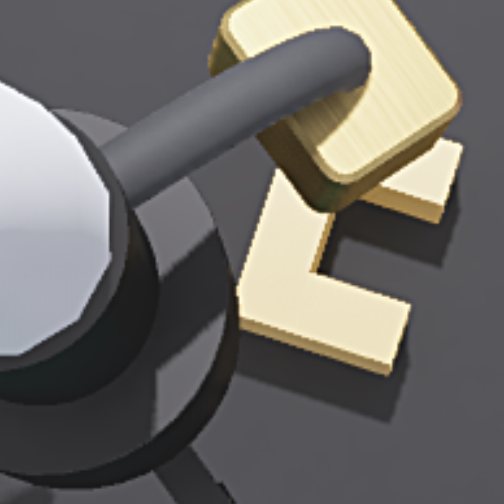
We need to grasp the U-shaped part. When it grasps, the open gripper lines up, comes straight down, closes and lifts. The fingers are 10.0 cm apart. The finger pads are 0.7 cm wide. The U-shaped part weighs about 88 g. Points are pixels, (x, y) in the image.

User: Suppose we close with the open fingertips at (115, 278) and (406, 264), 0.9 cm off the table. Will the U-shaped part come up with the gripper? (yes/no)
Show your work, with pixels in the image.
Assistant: Way in: clear.
The fingers overlap it by 2.3 cm from their tips.
Width at the pads: 2.6 cm
Once gripped, the pads press on it about 20° from head-on.
Weight: about 88 g
Center of mass: (334, 234), 2.1 cm horizontally from the middle of where it's gripped
The pads can hold that.
Answer: yes
